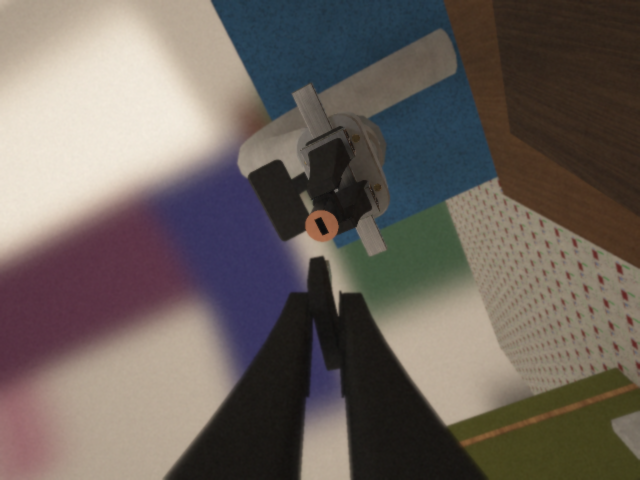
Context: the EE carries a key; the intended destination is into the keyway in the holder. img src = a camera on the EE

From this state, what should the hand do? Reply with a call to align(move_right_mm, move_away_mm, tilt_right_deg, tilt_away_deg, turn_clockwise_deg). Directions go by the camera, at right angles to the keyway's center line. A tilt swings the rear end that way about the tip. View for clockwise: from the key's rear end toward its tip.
align(-5.3, -5.7, -5, 5, -14)
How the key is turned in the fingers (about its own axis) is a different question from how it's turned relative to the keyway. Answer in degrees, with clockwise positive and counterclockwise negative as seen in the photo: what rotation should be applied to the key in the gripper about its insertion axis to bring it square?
+12.5°
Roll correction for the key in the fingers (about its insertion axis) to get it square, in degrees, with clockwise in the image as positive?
12.5°
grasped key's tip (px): (325, 263)
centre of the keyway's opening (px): (321, 226)
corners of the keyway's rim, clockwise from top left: (314, 219), (321, 216), (329, 232), (322, 235)
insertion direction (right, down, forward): [0.12, -0.35, 0.93]
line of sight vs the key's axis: 21.3°
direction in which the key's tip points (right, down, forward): [0.01, -0.30, 0.95]
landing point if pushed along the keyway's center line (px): (330, 243)
